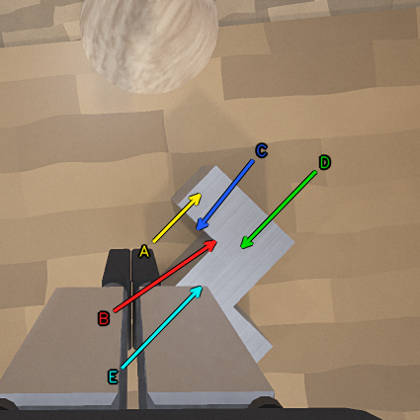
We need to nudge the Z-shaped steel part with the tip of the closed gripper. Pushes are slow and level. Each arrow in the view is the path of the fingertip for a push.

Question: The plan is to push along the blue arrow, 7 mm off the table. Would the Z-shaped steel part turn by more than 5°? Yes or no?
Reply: Yes

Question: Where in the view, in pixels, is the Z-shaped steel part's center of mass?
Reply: (216, 265)

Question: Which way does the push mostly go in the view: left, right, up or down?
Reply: down

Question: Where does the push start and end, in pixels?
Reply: From (252, 161) to (198, 228)
